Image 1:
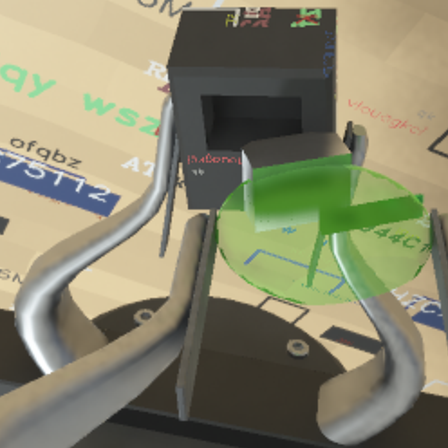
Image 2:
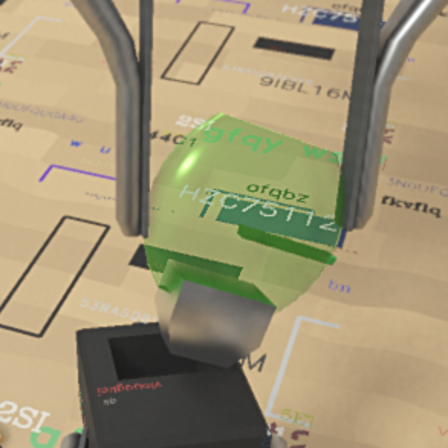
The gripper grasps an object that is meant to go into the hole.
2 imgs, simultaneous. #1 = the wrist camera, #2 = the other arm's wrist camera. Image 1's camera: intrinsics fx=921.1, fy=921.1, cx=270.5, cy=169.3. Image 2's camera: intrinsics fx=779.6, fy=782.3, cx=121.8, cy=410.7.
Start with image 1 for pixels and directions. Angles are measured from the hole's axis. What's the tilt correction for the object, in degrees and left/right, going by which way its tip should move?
19° right
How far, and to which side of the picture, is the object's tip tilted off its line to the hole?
19° to the left
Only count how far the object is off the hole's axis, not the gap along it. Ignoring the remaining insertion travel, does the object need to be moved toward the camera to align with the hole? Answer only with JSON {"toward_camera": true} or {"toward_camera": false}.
{"toward_camera": true}
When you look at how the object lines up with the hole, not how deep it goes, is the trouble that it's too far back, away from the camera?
Yes
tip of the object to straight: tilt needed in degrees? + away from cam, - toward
-16°
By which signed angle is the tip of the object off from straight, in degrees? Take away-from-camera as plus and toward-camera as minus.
+16°
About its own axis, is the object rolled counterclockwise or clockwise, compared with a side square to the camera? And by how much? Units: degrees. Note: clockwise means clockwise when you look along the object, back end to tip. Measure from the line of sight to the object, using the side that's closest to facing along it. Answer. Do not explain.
Clockwise, 25°
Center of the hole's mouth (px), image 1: (252, 124)
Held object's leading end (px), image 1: (281, 155)
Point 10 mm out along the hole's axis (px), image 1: (245, 171)
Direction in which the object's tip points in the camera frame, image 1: [-0.26, -0.48, 0.84]
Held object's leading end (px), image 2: (194, 352)
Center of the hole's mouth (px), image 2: (160, 354)
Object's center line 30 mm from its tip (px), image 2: (274, 143)
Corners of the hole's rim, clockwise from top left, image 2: (107, 338), (198, 329), (215, 370), (118, 380)
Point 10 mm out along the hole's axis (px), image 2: (161, 296)
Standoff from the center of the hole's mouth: 2.5 mm
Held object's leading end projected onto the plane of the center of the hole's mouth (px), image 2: (193, 366)
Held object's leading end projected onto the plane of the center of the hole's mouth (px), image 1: (282, 144)
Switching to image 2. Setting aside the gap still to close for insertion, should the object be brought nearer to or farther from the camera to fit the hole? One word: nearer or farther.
farther
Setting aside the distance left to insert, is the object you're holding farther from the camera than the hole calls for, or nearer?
Nearer
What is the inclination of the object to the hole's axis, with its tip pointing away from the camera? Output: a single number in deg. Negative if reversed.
-18
